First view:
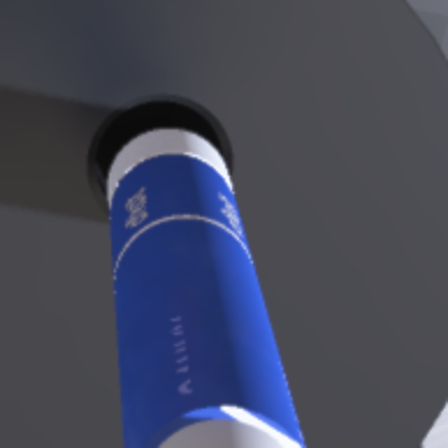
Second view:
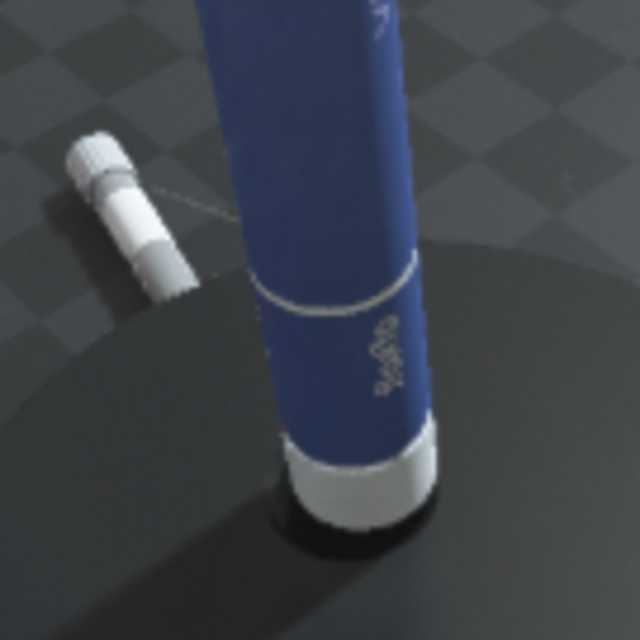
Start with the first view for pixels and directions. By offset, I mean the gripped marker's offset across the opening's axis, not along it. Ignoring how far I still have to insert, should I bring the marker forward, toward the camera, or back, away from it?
I should bring it forward.
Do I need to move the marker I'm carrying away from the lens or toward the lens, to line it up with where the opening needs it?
I need to move it toward the lens.
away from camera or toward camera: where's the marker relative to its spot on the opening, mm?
away from camera, 1.8 mm
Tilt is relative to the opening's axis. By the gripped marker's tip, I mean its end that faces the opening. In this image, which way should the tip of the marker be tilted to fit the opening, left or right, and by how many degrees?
Left, 3 degrees
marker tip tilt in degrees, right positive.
3
